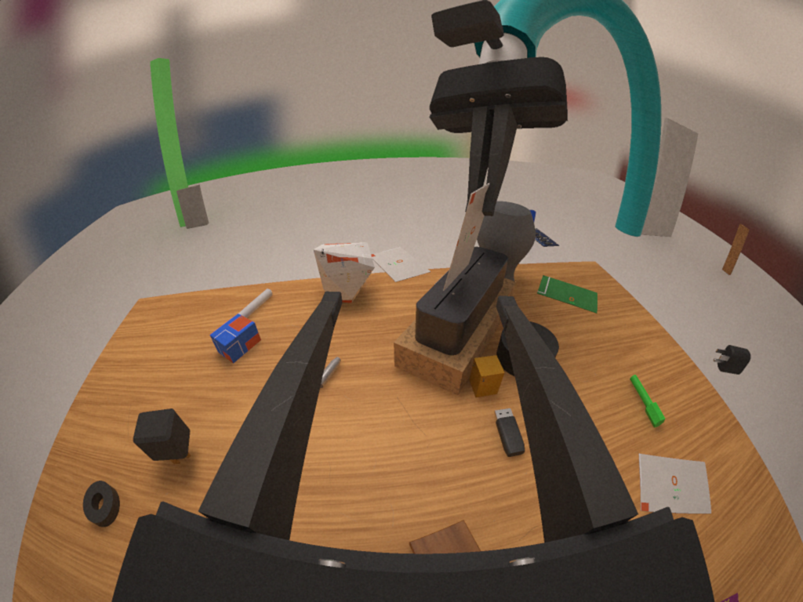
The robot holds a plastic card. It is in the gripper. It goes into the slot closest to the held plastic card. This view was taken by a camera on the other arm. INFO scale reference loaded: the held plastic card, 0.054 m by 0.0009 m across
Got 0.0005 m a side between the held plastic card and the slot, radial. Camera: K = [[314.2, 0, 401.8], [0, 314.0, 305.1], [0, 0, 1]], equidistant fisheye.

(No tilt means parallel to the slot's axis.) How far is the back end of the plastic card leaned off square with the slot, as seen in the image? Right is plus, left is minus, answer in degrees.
10°
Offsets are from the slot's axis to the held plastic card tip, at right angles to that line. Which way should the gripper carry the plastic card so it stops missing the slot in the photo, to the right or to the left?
It should carry it to the left.
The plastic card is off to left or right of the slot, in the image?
Right
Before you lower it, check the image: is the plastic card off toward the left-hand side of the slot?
No
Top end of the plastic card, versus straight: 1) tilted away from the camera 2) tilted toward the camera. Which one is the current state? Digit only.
2
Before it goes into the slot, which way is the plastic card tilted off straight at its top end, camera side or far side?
Camera side
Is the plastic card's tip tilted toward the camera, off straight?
No.
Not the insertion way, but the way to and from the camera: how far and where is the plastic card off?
14.9 mm too far from the camera
